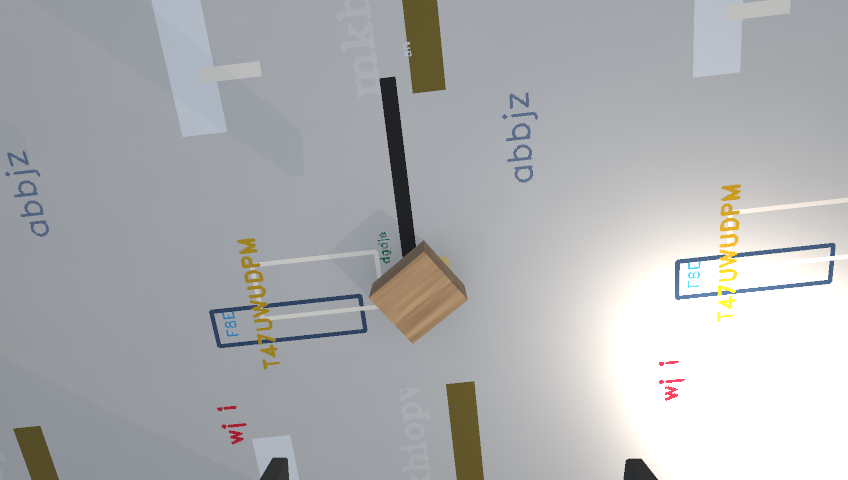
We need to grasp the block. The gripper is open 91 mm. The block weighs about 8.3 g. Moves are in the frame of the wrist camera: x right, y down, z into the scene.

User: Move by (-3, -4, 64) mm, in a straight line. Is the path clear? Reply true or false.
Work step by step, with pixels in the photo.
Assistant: Path of the gripper's tip: (456, 479) to (438, 396)
Height above the table: 93 mm to 31 mm
Nothing is in the way.
Answer: true
